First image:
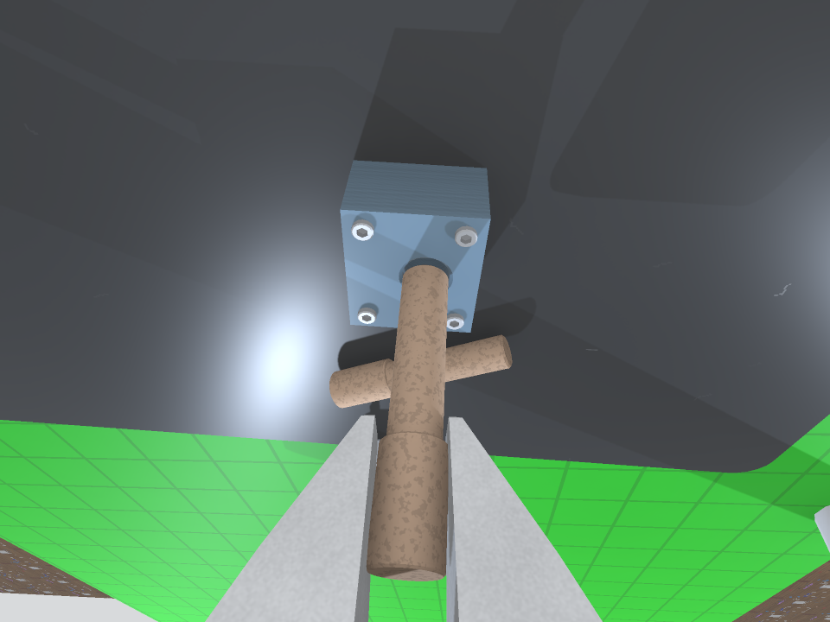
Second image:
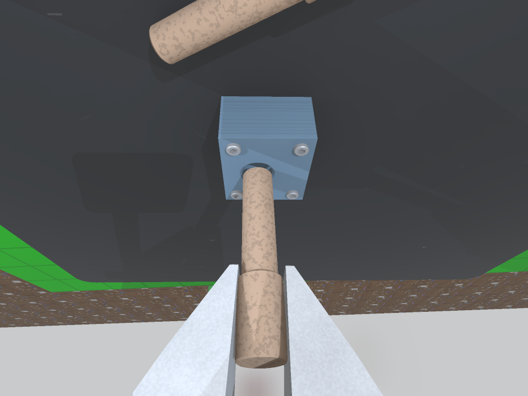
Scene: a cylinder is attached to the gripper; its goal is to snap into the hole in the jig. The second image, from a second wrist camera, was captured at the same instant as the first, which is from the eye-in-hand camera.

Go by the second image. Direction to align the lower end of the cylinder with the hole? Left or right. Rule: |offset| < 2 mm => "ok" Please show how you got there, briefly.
Tip at (257, 176), hole at (257, 173)
Gap along the axis ≈ 0.8 mm
Pushed straight in, it lands at (257, 174)
Its miss has a component of 0.2 px right
Scale that way ≈ 2.31 px/mm
Offset = 0.2 / 2.31 = 0.1 mm
=> ok

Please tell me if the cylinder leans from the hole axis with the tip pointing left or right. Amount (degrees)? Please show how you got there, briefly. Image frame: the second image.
Tip at (257, 176)
50 mm back along its center line: (260, 286)
If it were straight, that would be at (259, 292)
The difference has a component of 1.1 px right
At about 2.94 px/mm, that's 1.1 / 2.94 = 0.4 mm
Its rear end leans asin(0.4 / 50) = 0° that way
=> 0 degrees

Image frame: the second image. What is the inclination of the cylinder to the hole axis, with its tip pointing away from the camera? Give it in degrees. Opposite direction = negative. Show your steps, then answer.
Tip at (257, 176)
50 mm back along its center line: (260, 286)
If it were straight, that would be at (259, 292)
The difference has a component of 5.1 px towards the camera
At about 0.85 px/mm, that's 5.1 / 0.85 = 6.0 mm
Its rear end leans asin(6.0 / 50) = 7° that way, so its tip points away from the camera
=> 7

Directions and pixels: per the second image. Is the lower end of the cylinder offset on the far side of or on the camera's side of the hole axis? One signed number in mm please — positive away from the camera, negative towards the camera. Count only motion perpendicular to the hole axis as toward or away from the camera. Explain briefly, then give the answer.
The second image: tip at (257, 176), hole at (257, 173)
The first image: tip at (425, 277), hole at (425, 277)
Let g be the gap along the axis, d the offset away from the second image's camera, and s the offset to the right in the second image
s ≈ 0.1 mm
In the second image it looks 1.1 mm out along the axis: 0.81 g + 0.59 d = 1.1
In the first image it looks 0.0 mm out along the axis: 0.69 g - 0.72 d + 0.01 s = 0.0
Solving: g = 0.8 mm, d = 0.8 mm
=> 0.8
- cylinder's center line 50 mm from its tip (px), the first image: (413, 455)
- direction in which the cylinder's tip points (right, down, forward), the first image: [0.07, -0.80, 0.60]
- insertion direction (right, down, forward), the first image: [0.06, -0.72, 0.69]
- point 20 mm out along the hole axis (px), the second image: (257, 214)
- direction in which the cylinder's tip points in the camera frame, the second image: [-0.03, -0.77, 0.64]
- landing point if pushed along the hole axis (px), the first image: (425, 275)

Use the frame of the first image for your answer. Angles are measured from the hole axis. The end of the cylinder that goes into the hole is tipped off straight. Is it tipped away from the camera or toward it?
toward

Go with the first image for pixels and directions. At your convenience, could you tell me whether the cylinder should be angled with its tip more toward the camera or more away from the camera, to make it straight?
Away

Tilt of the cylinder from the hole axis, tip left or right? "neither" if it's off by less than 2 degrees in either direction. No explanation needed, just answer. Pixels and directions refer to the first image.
neither

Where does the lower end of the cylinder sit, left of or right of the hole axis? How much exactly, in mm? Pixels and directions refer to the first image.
left, 0.1 mm
